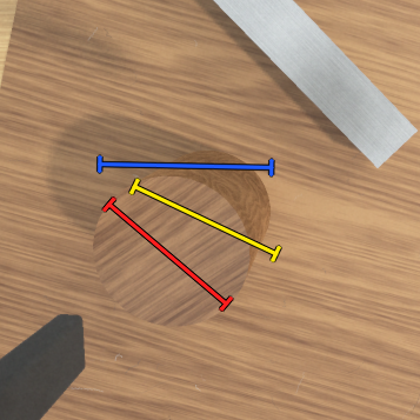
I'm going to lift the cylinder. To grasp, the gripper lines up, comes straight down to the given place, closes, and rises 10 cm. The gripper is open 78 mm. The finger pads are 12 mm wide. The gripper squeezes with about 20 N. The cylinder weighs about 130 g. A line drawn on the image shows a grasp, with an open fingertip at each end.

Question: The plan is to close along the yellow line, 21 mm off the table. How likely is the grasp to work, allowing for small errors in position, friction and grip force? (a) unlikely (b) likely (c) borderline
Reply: b
